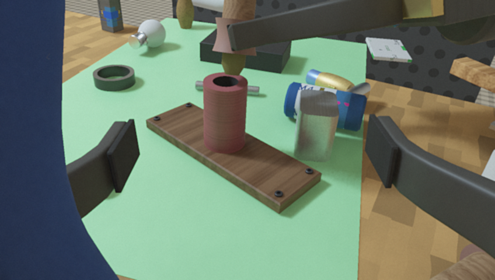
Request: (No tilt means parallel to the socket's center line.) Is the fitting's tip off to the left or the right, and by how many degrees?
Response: The left, 4.7°

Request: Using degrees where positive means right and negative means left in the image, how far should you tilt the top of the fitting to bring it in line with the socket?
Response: -4.7°

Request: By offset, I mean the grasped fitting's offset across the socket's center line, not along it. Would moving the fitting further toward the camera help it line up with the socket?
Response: No

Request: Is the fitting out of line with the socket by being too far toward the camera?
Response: Yes

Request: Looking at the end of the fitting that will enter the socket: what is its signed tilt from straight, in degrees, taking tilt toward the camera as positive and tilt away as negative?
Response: 19.5°

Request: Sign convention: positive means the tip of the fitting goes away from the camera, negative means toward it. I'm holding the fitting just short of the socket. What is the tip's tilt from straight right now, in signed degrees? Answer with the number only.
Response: -19.5
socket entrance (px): (225, 81)
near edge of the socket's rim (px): (225, 87)
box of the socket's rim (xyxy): [212, 75, 238, 87]
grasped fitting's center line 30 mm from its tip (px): (237, 20)
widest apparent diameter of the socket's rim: 26 px
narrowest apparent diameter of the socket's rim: 11 px
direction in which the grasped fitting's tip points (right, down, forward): [-0.12, 0.96, 0.24]
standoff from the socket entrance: 5 mm
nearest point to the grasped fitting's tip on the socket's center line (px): (225, 73)
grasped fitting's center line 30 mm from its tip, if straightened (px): (233, 22)
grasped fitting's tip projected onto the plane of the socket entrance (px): (231, 83)
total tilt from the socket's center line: 20.0 deg
